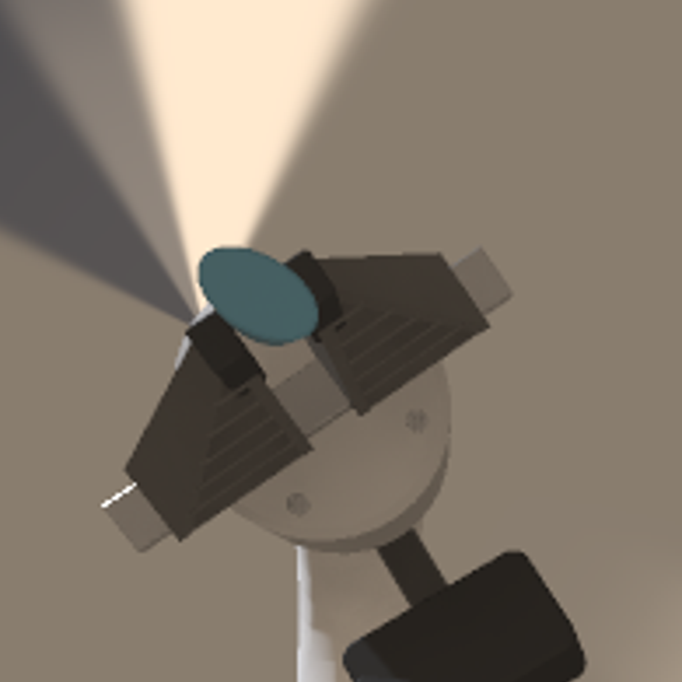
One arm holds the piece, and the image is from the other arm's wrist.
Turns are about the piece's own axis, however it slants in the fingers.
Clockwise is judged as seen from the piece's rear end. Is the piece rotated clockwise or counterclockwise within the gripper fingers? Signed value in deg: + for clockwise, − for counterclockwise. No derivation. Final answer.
29
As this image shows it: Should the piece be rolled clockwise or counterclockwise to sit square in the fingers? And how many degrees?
29° clockwise
